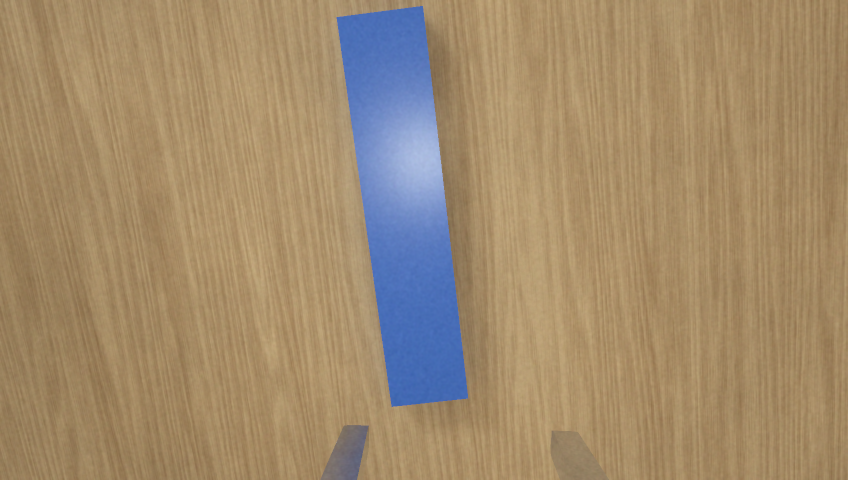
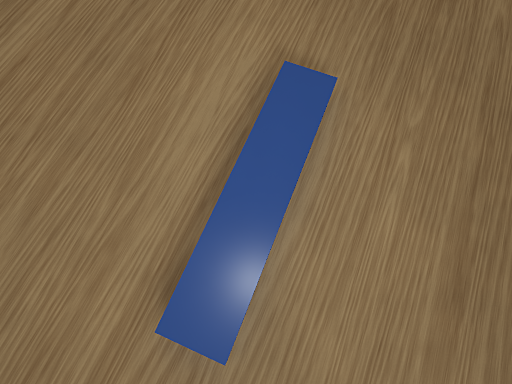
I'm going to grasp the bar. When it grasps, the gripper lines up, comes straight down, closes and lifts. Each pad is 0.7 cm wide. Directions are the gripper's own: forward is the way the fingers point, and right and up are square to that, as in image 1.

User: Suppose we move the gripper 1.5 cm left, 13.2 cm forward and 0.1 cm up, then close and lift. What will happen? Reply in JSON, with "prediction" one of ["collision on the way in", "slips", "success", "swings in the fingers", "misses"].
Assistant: {"prediction": "success"}

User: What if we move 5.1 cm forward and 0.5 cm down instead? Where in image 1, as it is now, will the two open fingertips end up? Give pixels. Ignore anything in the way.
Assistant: [384, 372] and [518, 376]

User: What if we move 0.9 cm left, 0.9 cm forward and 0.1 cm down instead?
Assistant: [337, 420] and [508, 425]
